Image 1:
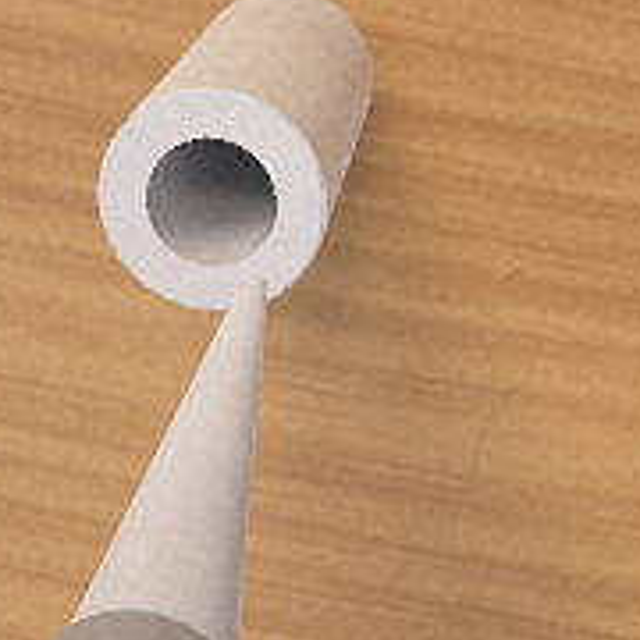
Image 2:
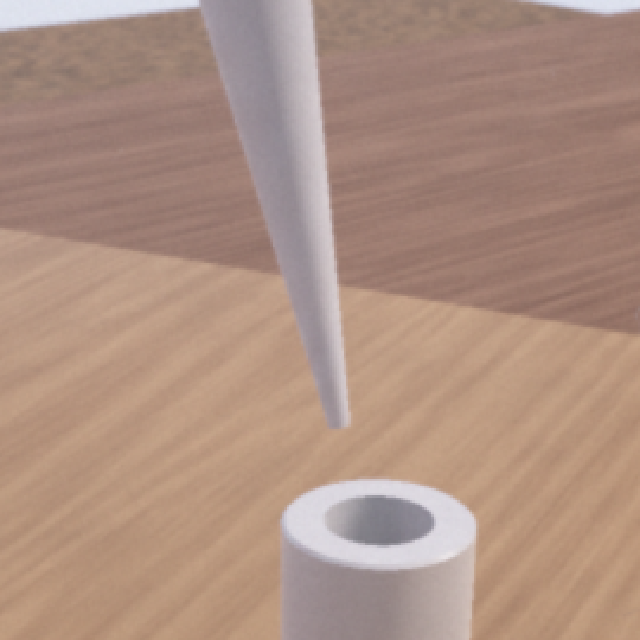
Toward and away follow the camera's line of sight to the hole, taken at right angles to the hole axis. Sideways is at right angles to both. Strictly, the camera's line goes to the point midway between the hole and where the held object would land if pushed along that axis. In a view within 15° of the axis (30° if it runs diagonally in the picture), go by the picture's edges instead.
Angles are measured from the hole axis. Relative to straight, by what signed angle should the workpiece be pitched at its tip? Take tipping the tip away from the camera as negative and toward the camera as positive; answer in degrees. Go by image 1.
-12°
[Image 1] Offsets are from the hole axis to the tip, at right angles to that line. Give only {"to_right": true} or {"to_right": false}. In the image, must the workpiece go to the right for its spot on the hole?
{"to_right": false}
